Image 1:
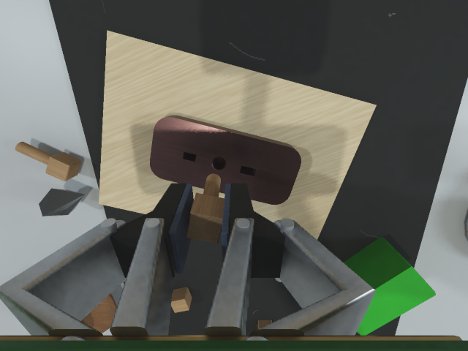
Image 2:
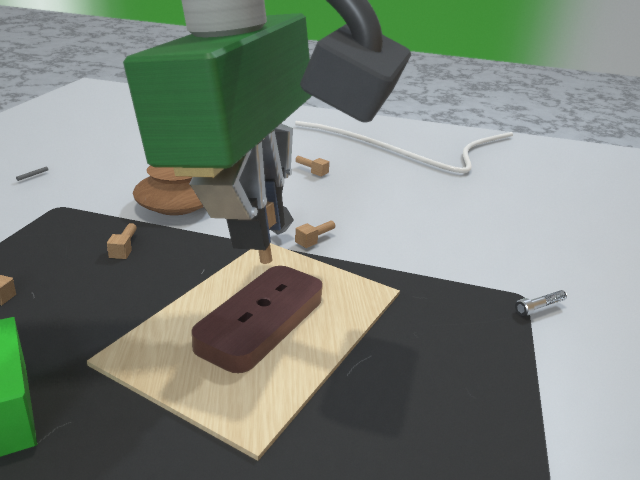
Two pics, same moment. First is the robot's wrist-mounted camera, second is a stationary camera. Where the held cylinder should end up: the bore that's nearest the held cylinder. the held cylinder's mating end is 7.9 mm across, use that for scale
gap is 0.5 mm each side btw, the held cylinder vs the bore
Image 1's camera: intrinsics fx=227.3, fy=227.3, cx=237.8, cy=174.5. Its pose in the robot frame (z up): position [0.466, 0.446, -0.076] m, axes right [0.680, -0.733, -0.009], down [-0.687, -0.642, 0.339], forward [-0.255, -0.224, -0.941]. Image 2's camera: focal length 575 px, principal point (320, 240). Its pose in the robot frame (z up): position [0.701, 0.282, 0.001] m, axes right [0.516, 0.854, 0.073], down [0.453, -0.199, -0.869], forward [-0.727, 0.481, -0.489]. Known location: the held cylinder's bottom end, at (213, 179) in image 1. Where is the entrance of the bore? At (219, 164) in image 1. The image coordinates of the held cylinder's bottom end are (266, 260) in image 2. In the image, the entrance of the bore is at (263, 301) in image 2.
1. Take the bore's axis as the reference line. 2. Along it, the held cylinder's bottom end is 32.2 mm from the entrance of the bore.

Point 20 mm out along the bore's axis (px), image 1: (216, 173)
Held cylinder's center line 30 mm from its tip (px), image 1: (207, 214)
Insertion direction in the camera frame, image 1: [0.01, -0.34, 0.94]
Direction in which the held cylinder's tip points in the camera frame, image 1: [0.00, -0.49, 0.87]
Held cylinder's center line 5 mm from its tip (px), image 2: (265, 253)
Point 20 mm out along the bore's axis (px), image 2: (264, 276)
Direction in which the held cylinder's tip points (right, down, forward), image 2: [0.09, 0.89, 0.46]
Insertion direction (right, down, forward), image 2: [-0.07, 0.87, 0.49]
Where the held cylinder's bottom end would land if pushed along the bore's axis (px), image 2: (264, 302)
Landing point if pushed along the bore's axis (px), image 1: (218, 163)
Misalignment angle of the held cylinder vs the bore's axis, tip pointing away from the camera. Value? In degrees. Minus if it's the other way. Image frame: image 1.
-9
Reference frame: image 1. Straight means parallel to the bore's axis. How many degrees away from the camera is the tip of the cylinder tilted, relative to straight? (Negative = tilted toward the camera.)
-9°
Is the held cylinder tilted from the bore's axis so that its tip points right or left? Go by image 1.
Left
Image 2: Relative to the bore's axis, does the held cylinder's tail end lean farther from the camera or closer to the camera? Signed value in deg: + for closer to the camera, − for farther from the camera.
-3
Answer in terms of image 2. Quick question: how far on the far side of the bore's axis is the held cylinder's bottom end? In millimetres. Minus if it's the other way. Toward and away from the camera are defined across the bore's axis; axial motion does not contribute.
-0.2
